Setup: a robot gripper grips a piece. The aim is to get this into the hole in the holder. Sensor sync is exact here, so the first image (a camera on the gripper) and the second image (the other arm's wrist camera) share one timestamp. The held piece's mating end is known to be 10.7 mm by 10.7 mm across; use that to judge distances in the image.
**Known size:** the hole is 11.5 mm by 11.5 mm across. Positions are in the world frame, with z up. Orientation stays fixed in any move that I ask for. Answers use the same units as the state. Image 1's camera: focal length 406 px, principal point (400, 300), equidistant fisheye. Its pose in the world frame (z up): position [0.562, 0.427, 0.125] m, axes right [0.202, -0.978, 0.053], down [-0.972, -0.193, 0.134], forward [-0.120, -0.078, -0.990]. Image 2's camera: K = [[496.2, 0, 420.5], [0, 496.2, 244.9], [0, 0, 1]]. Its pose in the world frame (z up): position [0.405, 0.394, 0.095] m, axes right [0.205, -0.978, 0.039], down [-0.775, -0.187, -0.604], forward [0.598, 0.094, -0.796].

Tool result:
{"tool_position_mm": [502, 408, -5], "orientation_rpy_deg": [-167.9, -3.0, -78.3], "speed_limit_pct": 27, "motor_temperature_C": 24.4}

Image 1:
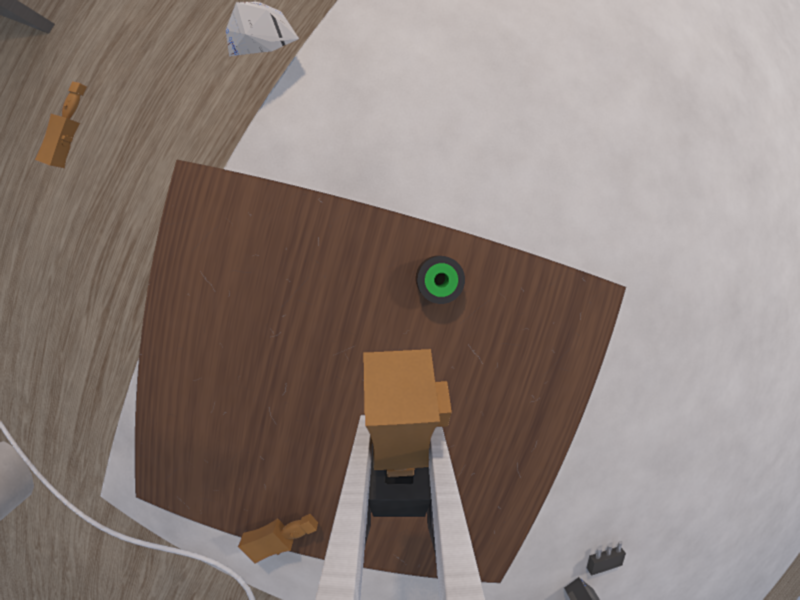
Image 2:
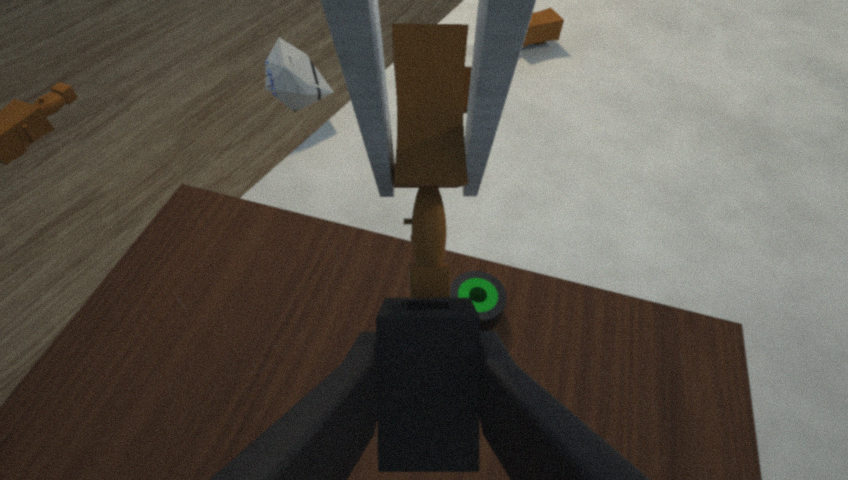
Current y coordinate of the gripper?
408 mm
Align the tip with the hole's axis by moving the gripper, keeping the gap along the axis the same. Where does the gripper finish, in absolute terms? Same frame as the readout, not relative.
[501, 408, -3]
